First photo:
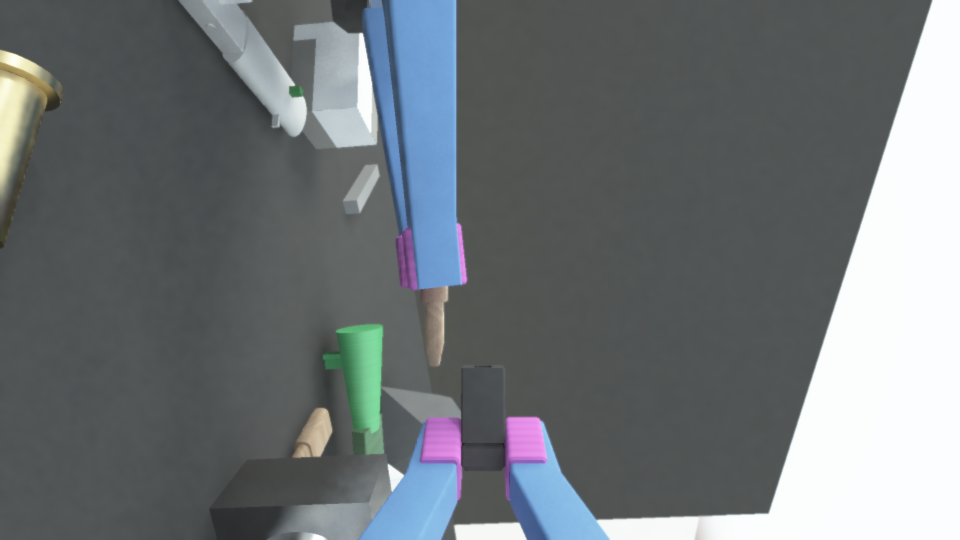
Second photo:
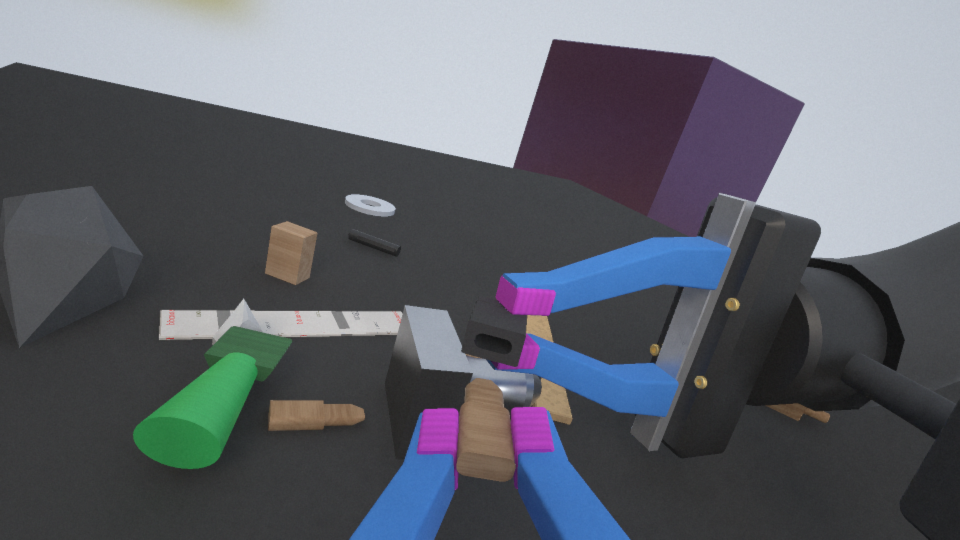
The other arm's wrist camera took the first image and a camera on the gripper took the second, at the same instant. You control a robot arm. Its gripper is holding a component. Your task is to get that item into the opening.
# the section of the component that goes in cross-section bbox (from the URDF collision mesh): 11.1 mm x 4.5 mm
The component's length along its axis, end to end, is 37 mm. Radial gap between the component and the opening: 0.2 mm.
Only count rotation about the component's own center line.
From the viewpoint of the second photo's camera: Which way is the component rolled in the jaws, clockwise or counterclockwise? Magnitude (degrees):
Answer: Clockwise, 12.4°
